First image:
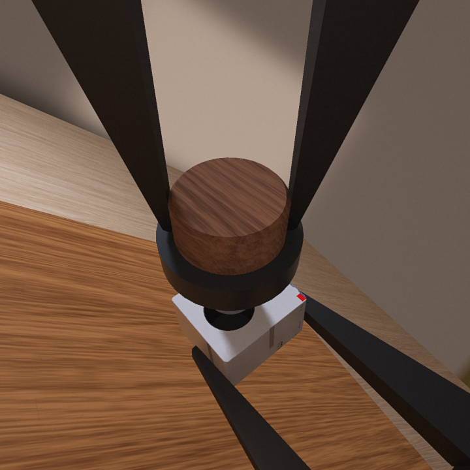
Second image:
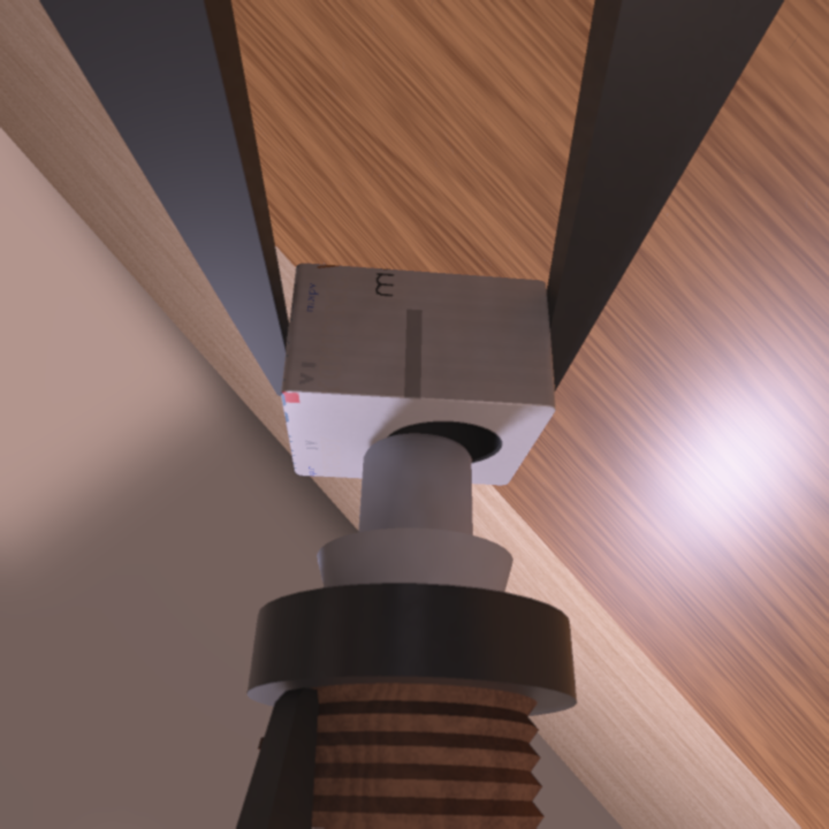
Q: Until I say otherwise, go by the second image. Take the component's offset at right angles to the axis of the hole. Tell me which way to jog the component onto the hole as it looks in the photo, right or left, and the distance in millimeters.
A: Right, 6 millimeters
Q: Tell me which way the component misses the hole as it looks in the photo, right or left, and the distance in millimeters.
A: Left, 6 millimeters
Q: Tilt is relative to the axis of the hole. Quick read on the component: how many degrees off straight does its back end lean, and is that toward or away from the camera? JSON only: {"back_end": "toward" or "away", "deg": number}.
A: {"back_end": "toward", "deg": 4}
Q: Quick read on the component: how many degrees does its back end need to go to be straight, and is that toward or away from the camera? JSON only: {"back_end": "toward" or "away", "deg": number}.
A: {"back_end": "away", "deg": 4}
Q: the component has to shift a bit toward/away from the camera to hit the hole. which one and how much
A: toward, 4 mm
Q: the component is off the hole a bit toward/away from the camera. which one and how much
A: away, 4 mm
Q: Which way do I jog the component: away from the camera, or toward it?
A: toward
